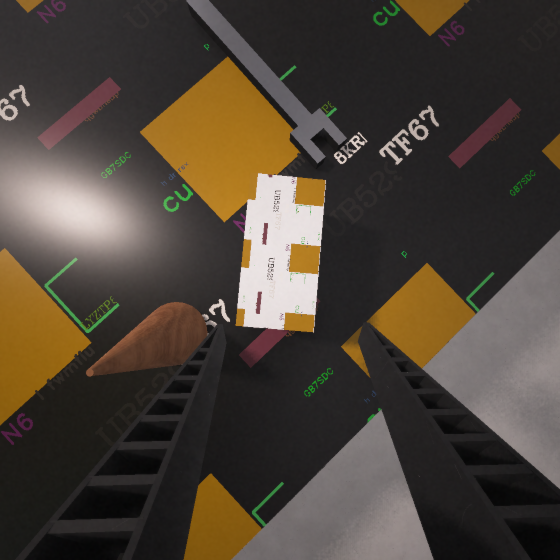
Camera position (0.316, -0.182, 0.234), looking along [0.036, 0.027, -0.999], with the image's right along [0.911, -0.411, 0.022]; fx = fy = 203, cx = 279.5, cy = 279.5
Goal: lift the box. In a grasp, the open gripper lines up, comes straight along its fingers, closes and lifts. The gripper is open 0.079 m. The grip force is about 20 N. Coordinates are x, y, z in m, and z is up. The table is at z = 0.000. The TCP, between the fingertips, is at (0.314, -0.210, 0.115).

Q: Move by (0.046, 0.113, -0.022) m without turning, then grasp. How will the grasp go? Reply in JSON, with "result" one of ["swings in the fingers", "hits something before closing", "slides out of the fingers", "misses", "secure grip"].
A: {"result": "misses"}
